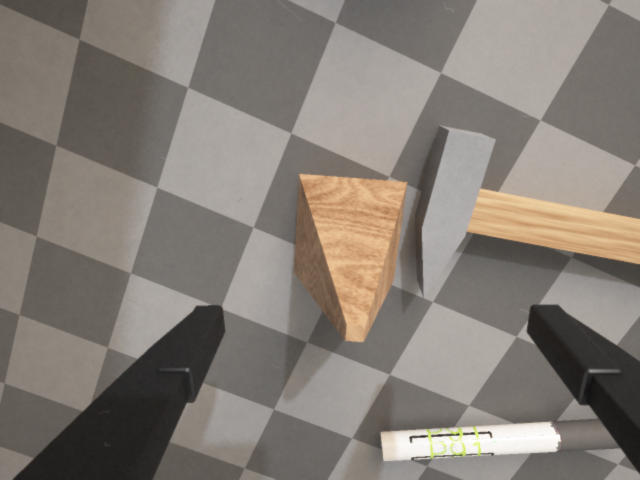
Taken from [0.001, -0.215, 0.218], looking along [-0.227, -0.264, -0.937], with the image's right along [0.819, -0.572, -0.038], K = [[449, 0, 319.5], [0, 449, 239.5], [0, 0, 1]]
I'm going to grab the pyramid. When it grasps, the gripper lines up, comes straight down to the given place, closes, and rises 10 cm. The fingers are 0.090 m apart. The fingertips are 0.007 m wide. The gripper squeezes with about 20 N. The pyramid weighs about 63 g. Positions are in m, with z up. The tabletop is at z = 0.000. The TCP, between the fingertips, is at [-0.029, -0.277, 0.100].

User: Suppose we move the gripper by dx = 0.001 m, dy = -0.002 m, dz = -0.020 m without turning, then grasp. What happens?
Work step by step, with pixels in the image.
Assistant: Open fingertips: [243, 291] and [508, 290]
Their height above the table: 0.080 m
Way in: clear.
The fingers overlap it by 0.019 m from their tips.
Width at the pads: 0.015 m
Once gripped, the pads press on it about 15° from head-on.
Weight: about 63 g
Center of mass: [349, 248], 0.005 m horizontally from the middle of where it's gripped
The pads can hold that.
Answer: It's held firmly, and lifts cleanly.

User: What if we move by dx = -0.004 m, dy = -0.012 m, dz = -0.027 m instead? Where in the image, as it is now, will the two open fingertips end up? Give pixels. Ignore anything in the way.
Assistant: [254, 311] and [502, 310]

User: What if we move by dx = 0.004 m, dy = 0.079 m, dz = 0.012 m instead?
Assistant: [6, 86] and [403, 76]

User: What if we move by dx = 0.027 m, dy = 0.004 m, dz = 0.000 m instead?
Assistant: [289, 263] and [611, 261]

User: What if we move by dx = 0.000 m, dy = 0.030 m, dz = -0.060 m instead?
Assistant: [213, 191] and [435, 188]

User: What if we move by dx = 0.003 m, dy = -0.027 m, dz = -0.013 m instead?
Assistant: [290, 352] and [558, 353]

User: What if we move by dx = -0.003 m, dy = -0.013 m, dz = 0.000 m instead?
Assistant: [243, 353] and [538, 354]

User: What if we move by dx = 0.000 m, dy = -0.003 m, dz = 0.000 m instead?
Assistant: [231, 327] and [532, 326]
